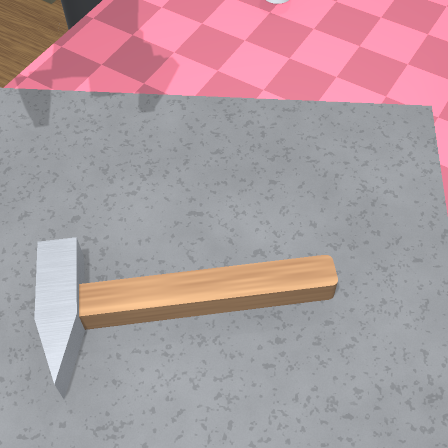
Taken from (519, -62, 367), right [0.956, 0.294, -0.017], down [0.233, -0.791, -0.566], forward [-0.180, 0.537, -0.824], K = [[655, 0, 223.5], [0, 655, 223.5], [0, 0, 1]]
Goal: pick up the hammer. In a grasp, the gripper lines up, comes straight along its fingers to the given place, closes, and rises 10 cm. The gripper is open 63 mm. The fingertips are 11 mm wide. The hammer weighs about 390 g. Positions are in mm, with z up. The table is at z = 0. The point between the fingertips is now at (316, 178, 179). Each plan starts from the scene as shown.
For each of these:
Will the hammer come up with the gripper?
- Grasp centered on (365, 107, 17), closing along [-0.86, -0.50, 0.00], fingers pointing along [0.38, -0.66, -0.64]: Yes
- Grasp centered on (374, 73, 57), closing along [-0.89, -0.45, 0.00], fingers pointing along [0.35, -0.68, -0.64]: No
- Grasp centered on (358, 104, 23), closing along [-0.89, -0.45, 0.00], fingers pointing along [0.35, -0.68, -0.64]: Yes
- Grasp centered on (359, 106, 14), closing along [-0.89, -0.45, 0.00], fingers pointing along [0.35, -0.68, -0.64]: Yes
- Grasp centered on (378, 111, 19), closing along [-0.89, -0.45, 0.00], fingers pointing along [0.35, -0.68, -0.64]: No
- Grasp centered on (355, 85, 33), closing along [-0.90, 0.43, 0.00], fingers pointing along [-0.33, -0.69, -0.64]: No
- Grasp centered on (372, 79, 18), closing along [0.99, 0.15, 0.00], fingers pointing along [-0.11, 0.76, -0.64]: Yes
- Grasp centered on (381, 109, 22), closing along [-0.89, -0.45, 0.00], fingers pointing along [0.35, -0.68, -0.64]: No
